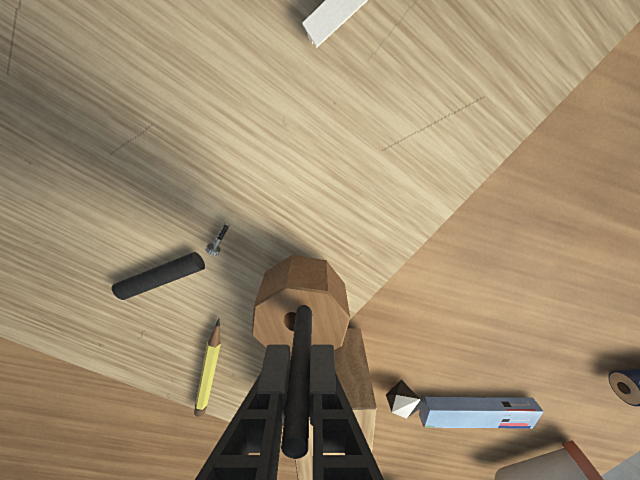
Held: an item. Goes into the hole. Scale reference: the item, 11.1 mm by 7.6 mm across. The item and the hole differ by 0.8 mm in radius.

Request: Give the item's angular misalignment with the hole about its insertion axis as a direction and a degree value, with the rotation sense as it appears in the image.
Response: clockwise 12 deg
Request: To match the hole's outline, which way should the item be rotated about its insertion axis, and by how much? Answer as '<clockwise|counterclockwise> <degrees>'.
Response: counterclockwise 12
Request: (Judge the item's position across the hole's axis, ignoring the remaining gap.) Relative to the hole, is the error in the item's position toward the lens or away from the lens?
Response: Toward the lens
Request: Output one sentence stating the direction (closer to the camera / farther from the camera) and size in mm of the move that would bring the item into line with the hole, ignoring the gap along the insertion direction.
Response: Move it 6 mm farther from the camera.
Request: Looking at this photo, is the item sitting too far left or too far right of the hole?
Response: It's sitting too far right.
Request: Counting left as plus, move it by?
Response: 5 mm
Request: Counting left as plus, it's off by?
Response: -5 mm
